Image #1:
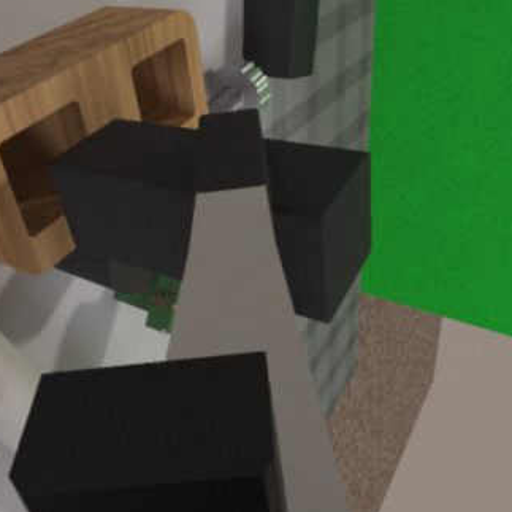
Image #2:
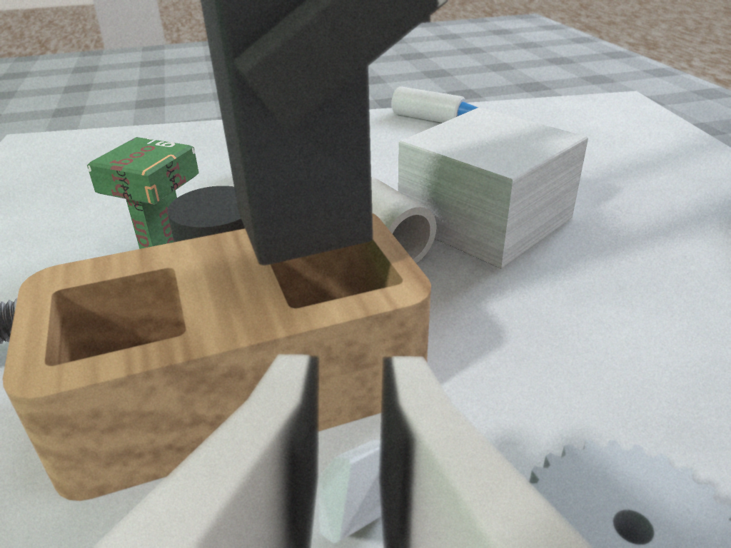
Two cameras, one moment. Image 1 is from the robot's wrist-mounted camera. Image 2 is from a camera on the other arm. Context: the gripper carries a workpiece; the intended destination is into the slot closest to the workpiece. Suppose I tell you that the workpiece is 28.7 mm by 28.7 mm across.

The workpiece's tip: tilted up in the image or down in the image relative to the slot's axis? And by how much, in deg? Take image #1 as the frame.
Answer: 2.0 degrees down
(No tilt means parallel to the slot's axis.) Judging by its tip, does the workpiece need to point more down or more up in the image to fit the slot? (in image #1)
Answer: up
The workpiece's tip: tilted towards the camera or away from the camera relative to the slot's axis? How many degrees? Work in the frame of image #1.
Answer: 0.0 degrees
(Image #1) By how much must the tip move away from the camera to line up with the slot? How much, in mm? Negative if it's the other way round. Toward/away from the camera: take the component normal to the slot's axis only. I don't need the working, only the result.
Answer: -7.7
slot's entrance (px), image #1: (54, 168)
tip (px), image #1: (98, 183)
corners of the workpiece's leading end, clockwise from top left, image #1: (47, 163), (118, 116), (139, 200), (77, 253)
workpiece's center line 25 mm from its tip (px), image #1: (169, 198)
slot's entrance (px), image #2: (331, 264)
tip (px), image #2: (303, 224)
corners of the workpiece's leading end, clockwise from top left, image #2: (237, 209), (338, 188), (375, 240), (260, 266)
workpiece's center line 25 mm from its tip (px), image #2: (293, 132)
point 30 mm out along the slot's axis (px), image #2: (324, 158)
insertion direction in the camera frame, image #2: [0.02, 0.82, 0.57]
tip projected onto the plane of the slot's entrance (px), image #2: (306, 257)
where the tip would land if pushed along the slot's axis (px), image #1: (71, 177)
